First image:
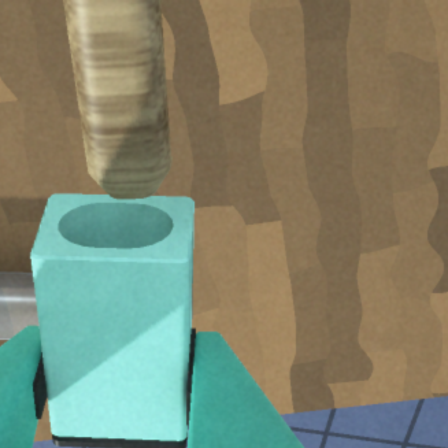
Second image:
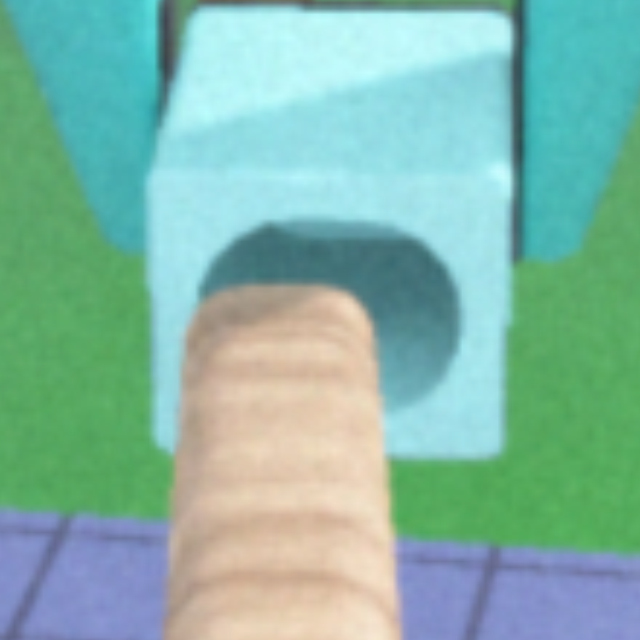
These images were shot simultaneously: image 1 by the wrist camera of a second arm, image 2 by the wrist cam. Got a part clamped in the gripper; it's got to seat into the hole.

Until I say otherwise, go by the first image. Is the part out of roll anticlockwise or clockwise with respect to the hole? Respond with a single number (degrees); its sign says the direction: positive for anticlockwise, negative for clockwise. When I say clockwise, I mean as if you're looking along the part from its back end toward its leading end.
2
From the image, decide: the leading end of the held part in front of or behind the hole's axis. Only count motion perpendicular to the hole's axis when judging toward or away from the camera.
In front
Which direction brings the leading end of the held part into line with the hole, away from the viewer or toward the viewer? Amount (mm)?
Away, 2 mm
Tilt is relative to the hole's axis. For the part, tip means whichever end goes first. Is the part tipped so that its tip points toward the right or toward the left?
Its tip points toward the right.
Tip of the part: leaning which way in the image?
Right
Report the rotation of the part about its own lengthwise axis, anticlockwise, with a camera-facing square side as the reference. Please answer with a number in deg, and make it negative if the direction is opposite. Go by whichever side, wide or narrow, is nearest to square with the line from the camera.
-7
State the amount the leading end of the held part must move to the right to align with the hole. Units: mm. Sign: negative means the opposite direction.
-3
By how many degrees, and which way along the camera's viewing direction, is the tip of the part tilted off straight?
5° away from the camera
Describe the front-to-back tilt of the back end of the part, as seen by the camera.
Leaning toward the camera
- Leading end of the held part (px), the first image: (132, 189)
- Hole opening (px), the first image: (115, 224)
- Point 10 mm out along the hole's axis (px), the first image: (112, 164)
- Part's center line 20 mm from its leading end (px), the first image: (118, 58)
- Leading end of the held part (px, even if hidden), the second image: (278, 331)
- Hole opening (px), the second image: (328, 320)
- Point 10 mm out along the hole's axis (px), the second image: (322, 376)
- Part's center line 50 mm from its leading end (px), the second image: (281, 589)
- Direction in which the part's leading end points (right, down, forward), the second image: [-0.03, -0.49, 0.87]
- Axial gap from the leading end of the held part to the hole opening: 7 mm
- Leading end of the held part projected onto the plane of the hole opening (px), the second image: (284, 293)
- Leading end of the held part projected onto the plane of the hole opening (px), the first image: (133, 231)
